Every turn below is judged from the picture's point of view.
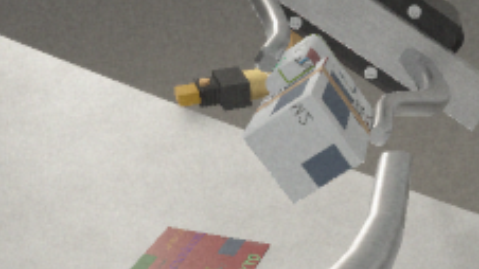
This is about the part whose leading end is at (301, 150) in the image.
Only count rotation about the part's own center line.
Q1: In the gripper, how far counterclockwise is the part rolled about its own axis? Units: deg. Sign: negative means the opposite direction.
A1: -21
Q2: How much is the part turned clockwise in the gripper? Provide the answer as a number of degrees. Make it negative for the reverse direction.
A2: 21
